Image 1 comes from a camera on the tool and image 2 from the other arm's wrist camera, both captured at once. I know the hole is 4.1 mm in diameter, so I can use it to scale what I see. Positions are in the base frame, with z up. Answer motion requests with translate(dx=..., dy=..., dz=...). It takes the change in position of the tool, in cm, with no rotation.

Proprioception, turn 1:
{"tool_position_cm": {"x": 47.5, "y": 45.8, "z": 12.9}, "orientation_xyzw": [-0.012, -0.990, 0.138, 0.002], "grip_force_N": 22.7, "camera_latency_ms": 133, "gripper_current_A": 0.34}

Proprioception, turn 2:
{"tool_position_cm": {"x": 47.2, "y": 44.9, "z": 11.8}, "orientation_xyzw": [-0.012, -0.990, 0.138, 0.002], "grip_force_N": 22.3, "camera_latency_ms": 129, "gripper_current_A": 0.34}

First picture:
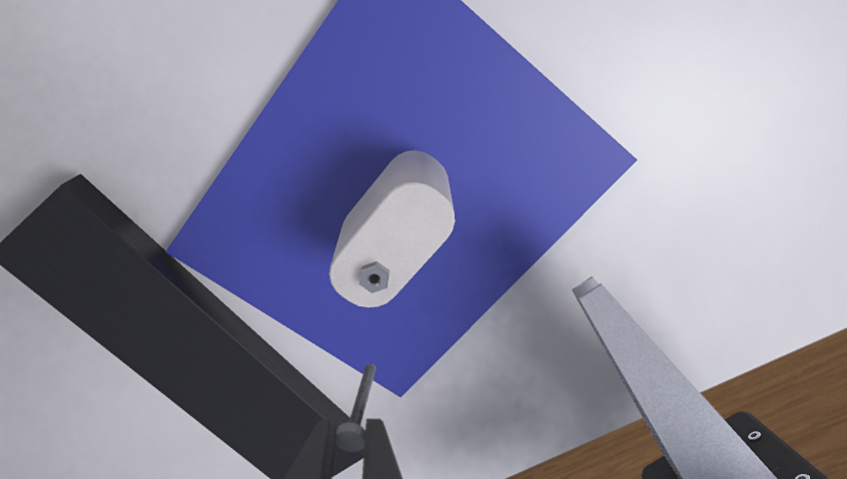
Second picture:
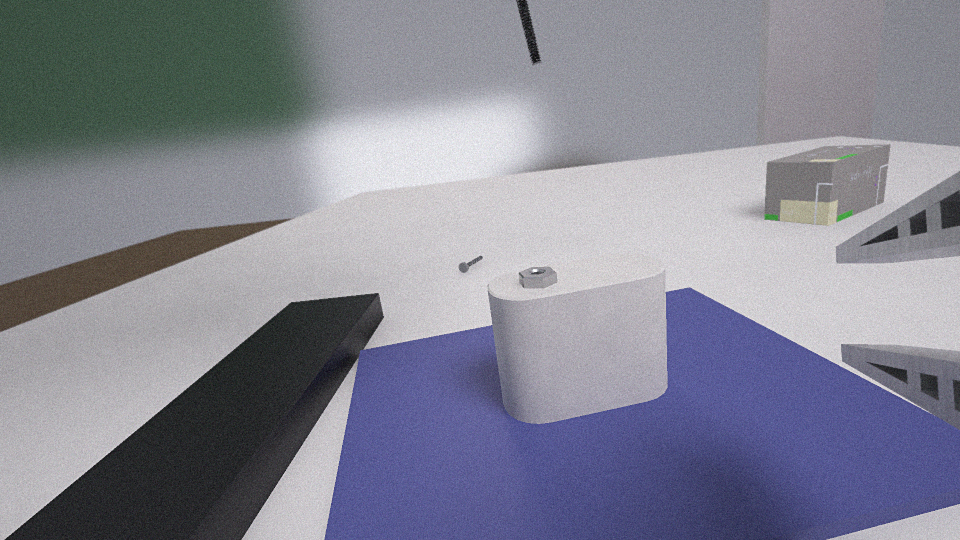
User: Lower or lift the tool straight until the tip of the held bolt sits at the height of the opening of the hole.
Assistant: translate(dx=0.0, dy=0.0, dz=-5.8)
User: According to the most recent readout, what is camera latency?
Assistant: 129 ms
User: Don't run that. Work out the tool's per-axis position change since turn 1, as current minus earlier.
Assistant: {"x": -0.3, "y": -0.9, "z": -1.1}
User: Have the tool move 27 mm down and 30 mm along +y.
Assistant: translate(dx=0.0, dy=3.0, dz=-2.7)
